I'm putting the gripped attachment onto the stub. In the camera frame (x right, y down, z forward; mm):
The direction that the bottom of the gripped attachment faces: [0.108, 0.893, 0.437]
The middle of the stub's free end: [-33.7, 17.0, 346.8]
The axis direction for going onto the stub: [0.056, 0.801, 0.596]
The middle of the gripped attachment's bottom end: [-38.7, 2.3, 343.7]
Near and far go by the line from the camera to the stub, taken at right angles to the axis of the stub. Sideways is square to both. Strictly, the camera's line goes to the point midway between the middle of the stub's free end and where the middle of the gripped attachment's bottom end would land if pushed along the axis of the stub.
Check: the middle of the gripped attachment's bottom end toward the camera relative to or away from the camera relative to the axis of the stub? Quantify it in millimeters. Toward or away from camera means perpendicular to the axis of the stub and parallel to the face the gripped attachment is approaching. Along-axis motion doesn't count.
7.0 mm away

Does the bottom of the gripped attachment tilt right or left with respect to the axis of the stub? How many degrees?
1° right

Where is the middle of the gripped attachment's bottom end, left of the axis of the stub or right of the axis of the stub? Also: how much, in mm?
3.1 mm left

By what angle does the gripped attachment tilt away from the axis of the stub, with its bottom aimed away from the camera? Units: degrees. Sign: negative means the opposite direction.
-11
